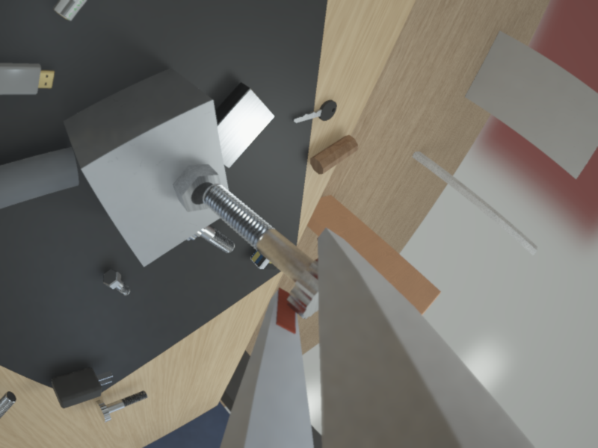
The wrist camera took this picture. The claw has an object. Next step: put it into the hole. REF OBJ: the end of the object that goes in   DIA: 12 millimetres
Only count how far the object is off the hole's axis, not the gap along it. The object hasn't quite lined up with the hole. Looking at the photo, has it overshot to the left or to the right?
It has overshot to the right.
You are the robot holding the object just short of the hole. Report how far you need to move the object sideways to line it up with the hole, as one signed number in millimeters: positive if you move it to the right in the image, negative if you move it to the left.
-3 mm
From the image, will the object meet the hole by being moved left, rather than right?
Yes
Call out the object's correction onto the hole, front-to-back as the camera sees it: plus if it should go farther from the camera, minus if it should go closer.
+2 mm
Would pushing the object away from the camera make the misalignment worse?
No
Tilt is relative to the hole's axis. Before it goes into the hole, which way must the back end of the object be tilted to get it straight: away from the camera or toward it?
The back end must be tilted 2° toward the camera.
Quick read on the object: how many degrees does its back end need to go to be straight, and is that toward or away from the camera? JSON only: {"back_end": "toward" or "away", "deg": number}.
{"back_end": "toward", "deg": 2}
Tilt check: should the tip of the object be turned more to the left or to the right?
right
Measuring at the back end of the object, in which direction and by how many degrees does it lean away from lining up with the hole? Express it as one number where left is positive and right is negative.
-6°
